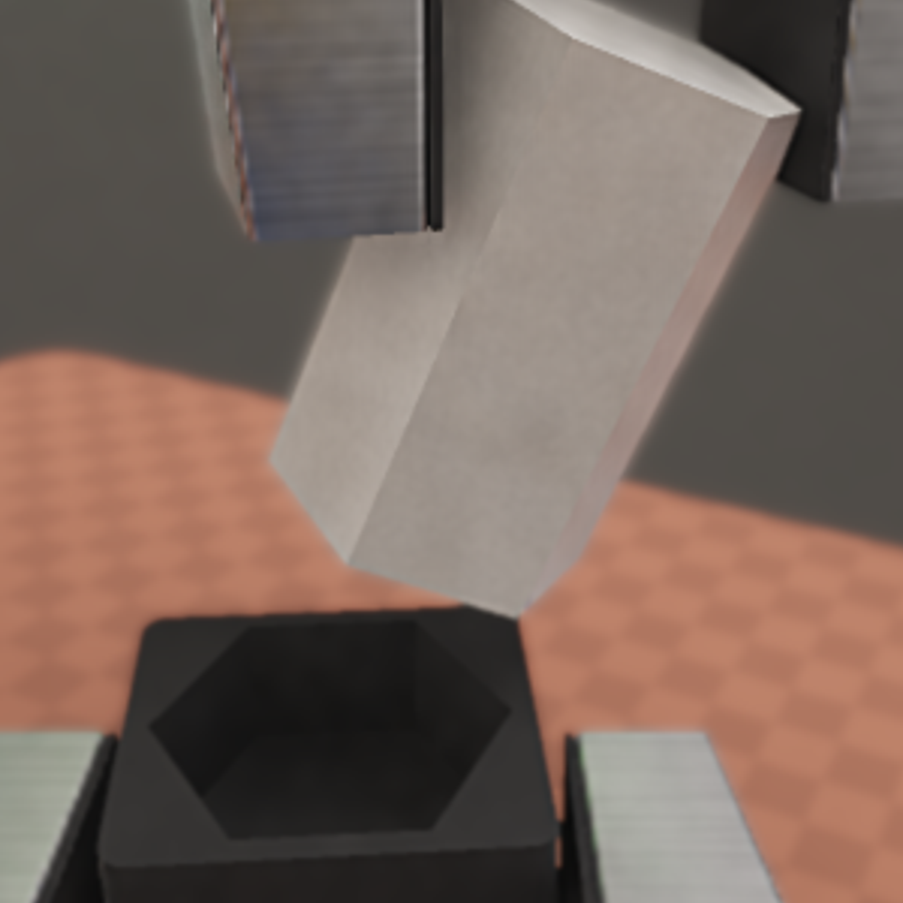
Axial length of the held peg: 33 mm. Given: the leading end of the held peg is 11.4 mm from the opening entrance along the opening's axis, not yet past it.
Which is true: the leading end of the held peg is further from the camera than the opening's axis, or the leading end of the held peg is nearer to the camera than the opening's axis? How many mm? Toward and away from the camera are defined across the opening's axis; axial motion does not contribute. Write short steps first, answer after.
Leading end at (427, 511), opening at (331, 718)
Gap along the axis ≈ 11.4 mm
Pushed straight in, it lands at (427, 649)
Its miss has a component of 66.2 px further from the camera
Scale that way ≈ 9.5 px/mm
Offset = 66.2 / 9.5 = 7.0 mm
=> 7.0 mm further
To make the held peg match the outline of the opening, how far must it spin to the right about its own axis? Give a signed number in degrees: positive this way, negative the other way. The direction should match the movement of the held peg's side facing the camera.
2
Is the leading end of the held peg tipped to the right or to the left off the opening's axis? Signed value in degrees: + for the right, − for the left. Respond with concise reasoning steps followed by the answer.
Leading end at (427, 511)
30 mm back along its center line: (616, 90)
If it were straight, that would be at (426, 58)
The difference has a component of 192.4 px to the right
At about 17.48 px/mm, that's 192.4 / 17.48 = 11.0 mm
Its tail end leans asin(11.0 / 30) = 22° that way, so its leading end points to the left
=> -22
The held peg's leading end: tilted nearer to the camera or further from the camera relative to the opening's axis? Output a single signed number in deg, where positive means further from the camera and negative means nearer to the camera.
-2
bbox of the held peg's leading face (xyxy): [275, 424, 572, 612]
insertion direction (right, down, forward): [-0.01, 0.88, 0.47]
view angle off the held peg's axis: 62°
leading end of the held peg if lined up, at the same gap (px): (325, 574)
